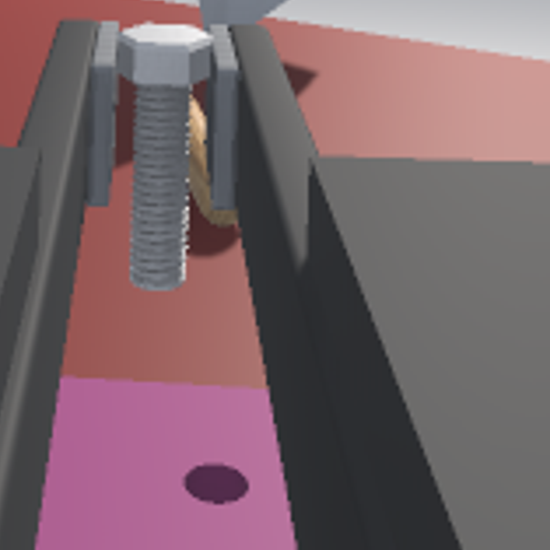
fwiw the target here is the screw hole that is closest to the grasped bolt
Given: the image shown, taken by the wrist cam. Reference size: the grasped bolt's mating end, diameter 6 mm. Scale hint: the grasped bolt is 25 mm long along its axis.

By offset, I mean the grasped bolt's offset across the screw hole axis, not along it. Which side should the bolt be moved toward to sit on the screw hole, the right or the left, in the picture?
right
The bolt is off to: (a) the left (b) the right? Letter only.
a
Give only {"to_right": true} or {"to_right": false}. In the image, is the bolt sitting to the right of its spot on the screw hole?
{"to_right": false}
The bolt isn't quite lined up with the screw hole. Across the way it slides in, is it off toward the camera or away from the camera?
away
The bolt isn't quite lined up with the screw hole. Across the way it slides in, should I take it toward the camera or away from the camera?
toward
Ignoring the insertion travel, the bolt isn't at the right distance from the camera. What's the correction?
Bring it closer to the camera.
